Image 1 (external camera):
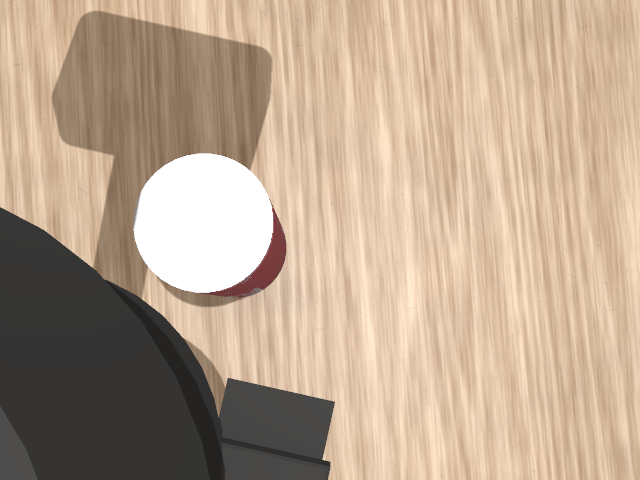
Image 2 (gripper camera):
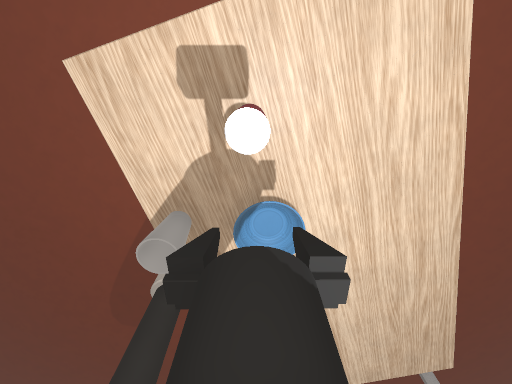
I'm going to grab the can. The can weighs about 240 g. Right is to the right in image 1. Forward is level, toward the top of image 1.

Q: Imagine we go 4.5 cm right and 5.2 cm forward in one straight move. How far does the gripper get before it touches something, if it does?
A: All the way
